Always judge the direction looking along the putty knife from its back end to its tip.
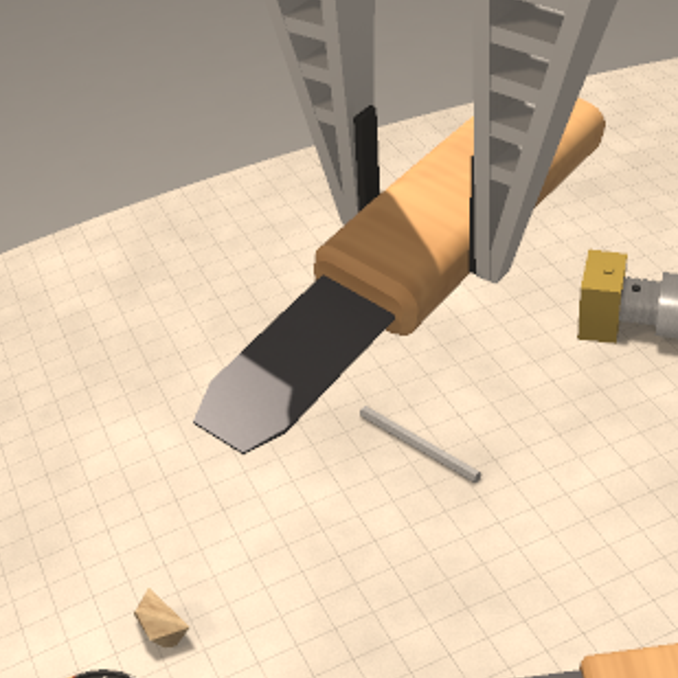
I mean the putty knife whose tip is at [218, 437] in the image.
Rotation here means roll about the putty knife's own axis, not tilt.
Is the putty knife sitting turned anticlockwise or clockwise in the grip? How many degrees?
10° anticlockwise

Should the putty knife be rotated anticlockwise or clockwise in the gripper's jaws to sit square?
Clockwise
